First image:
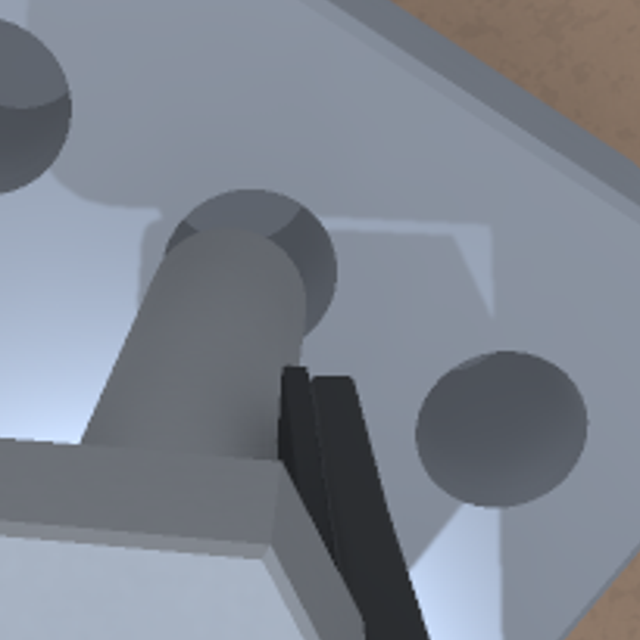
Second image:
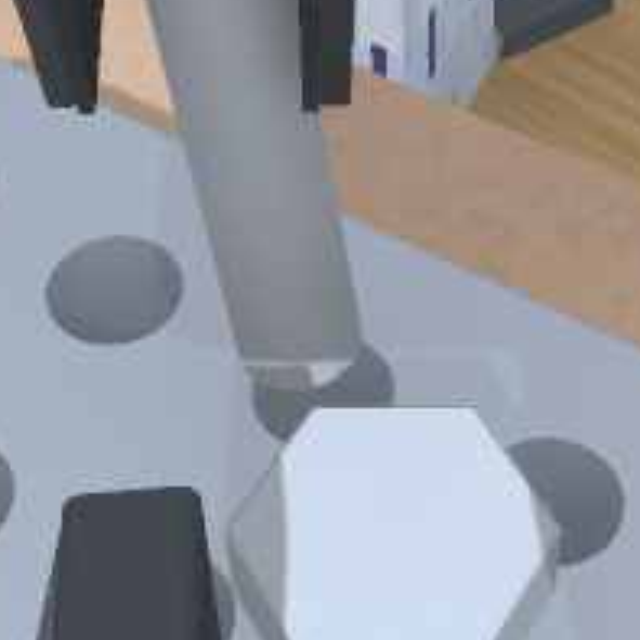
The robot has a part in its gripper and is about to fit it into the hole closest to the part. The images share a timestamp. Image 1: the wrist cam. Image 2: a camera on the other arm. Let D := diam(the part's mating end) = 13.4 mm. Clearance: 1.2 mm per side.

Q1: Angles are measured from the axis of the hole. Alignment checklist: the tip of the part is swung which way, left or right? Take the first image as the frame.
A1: right
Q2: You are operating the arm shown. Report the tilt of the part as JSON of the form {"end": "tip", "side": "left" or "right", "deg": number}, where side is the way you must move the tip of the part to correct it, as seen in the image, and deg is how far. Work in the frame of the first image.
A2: {"end": "tip", "side": "left", "deg": 5}
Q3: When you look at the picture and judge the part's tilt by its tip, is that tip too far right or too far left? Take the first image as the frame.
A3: The tip is too far right.
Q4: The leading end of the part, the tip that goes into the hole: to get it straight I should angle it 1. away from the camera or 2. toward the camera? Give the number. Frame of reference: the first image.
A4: 2
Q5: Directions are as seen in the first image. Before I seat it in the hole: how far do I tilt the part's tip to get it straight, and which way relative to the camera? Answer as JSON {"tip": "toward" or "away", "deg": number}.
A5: {"tip": "toward", "deg": 3}
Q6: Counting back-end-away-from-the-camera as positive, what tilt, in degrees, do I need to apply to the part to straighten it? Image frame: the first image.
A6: 3 degrees
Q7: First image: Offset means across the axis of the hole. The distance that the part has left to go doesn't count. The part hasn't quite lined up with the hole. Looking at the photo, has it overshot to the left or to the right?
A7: It has overshot to the left.
